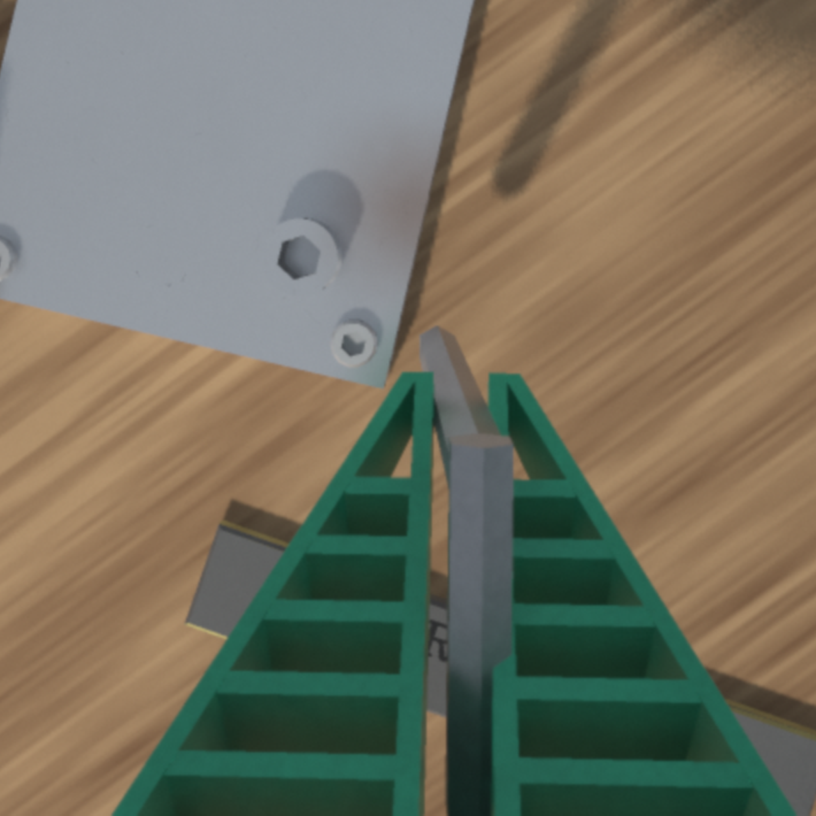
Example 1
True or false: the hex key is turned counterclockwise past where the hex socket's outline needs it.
True
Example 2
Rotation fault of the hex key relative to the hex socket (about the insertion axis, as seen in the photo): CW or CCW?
CCW
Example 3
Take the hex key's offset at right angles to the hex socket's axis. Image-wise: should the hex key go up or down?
Up
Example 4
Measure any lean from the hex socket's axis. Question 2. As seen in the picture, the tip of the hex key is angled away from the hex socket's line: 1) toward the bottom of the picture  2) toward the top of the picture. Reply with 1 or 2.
2
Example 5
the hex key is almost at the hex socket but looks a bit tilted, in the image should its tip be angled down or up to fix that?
its tip should be angled down.
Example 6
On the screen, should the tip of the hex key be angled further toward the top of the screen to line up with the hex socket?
No
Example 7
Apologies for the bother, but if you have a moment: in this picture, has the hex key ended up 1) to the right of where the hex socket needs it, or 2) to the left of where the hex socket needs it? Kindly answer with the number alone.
1
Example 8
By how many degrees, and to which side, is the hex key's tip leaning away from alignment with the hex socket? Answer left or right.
4 degrees, left
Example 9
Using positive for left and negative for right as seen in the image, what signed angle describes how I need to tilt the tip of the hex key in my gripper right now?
-4°
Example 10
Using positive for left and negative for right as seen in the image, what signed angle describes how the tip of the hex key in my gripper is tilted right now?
4°
